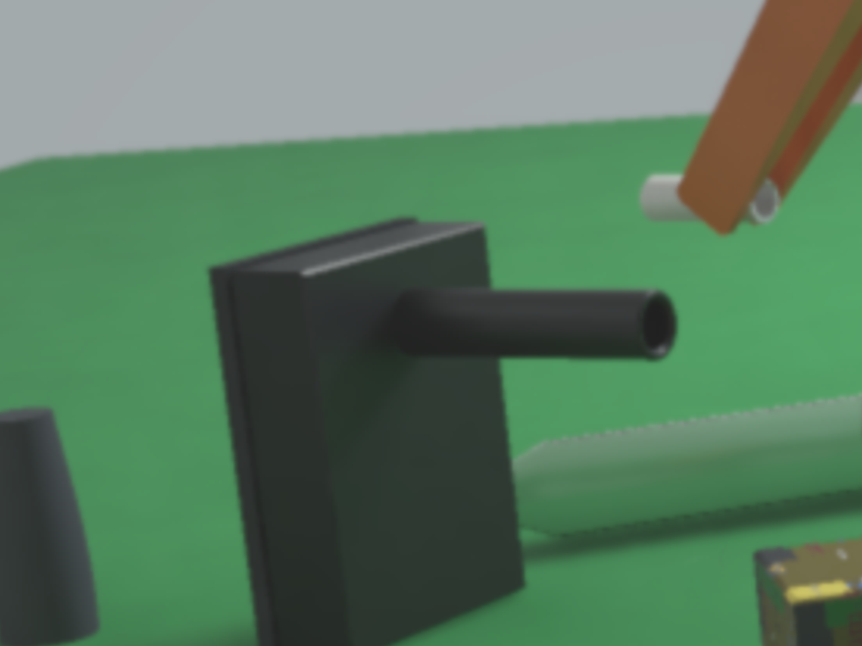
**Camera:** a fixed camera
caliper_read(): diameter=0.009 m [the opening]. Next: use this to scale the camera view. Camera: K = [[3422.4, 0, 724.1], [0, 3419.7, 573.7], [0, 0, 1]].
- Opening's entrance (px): (658, 325)
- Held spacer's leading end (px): (655, 198)
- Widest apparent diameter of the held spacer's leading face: 45 px
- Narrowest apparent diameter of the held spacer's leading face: 29 px
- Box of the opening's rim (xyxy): [644, 300, 672, 349]
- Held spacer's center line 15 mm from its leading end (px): (718, 199)
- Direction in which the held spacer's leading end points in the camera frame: [-0.77, -0.08, 0.64]
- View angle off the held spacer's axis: 49°
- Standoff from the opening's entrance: 2.0 mm
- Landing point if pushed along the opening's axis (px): (646, 199)
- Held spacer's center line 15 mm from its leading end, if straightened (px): (724, 198)

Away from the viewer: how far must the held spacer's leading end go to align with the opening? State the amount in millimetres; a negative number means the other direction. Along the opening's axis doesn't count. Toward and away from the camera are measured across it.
3.9

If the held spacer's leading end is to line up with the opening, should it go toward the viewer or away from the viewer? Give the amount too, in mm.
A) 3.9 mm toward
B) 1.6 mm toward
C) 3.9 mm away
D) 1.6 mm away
C

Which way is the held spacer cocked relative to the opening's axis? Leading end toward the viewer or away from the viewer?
Away

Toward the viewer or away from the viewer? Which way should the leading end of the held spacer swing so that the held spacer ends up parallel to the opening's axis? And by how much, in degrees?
6° toward
